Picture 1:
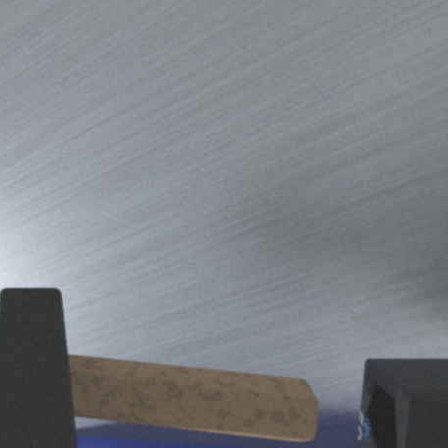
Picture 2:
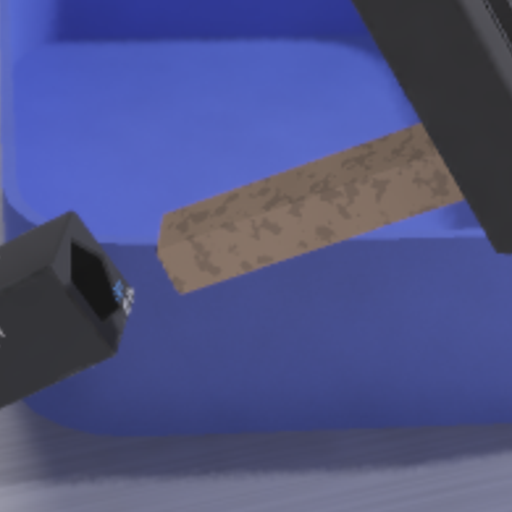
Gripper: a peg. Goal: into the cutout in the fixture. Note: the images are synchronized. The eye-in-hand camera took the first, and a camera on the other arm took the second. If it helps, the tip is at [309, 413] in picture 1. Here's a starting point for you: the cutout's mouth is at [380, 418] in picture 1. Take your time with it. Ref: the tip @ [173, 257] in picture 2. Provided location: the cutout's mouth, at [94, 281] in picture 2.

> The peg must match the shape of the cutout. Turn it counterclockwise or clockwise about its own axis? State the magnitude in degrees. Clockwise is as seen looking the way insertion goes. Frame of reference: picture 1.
Counterclockwise, 5°
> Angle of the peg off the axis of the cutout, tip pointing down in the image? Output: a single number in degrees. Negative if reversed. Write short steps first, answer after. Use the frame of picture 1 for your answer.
Tip at [309, 413]
30 mm back along its center line: [152, 396]
If it were straight, that would be at [153, 413]
The difference has a component of 17.2 px up in the image
At about 5.37 px/mm, that's 17.2 / 5.37 = 3.2 mm
Its tail end leans asin(3.2 / 30) = 6° that way, so its tip points down in the image
Answer: 6
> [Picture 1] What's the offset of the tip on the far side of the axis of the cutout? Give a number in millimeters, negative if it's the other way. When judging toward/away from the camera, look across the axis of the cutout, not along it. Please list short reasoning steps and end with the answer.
Picture 1: tip at [309, 413], cutout at [380, 418]
Picture 2: tip at [173, 257], cutout at [94, 281]
Let g be the gap along the axis, d the offset away from picture 1's camera, and s the offset downward in picture 1
s ≈ -1.0 mm
In picture 1 it looks 12.1 mm out along the axis: 0.91 g + 0.42 d = 12.1
In picture 2 it looks 1.9 mm across the axis (down is positive): 0.65 d - 0.76 s = 1.9
Solving: g = 12.5 mm, d = 1.8 mm
Answer: 1.8
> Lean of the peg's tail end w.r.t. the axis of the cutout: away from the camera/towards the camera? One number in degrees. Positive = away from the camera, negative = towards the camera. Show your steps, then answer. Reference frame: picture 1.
Tip at [309, 413]
30 mm back along its center line: [152, 396]
If it were straight, that would be at [153, 413]
The difference has a component of 1.0 px away from the camera
At about 0.84 px/mm, that's 1.0 / 0.84 = 1.2 mm
Its tail end leans asin(1.2 / 30) = 2° that way, so its tip points towards the camera
Answer: 2
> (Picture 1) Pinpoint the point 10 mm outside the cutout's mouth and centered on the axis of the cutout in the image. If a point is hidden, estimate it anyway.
[327, 418]
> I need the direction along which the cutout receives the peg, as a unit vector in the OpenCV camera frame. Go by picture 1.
[1.00, 0.00, 0.00]
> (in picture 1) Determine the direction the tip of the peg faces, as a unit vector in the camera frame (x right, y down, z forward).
[0.99, 0.09, -0.07]
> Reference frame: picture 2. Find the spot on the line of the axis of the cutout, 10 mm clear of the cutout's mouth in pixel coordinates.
[151, 253]
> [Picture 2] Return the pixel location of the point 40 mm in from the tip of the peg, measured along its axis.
[425, 170]
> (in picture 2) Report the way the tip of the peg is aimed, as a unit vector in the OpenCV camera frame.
[-0.88, 0.26, 0.39]
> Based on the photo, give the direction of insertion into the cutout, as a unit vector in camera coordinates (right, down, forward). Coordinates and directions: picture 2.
[-0.85, 0.37, 0.37]
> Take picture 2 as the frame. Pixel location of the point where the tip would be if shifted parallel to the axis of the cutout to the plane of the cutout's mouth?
[102, 291]
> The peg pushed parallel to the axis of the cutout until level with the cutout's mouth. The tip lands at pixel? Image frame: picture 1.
[375, 413]
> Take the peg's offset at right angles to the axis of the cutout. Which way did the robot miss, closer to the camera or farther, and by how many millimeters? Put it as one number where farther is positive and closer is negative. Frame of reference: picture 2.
+0.7 mm
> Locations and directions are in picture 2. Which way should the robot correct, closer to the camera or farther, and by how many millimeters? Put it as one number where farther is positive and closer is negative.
-0.7 mm
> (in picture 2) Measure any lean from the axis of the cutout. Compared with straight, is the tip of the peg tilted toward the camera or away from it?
The tip is tilted 2° away from the camera.
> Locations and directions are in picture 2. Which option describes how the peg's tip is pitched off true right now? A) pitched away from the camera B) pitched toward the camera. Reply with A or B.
A
